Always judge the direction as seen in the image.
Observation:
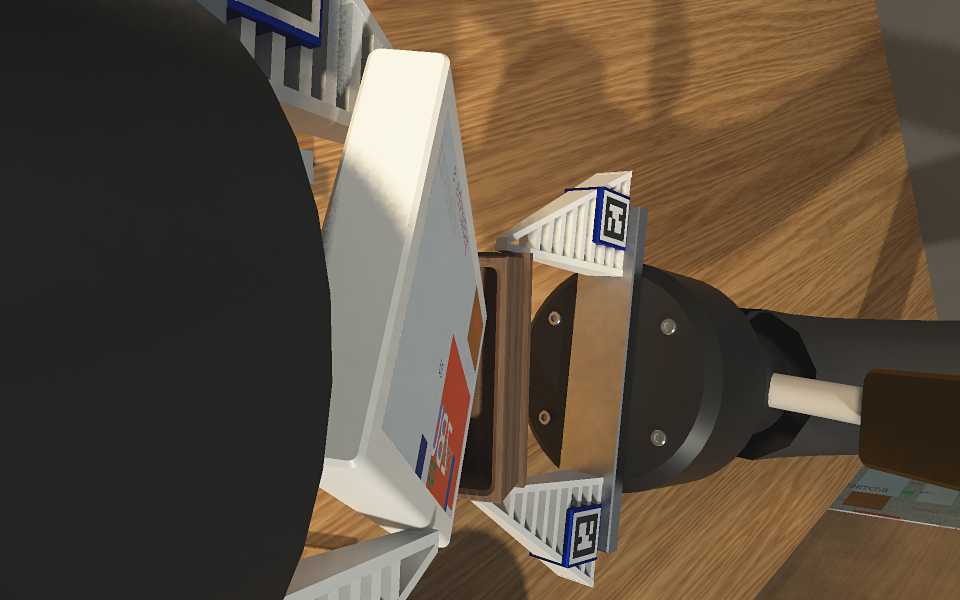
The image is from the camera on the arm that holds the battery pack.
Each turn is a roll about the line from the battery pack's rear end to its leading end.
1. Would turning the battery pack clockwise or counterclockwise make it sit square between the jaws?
counterclockwise
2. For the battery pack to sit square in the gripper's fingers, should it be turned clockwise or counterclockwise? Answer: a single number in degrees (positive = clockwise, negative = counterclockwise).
-5
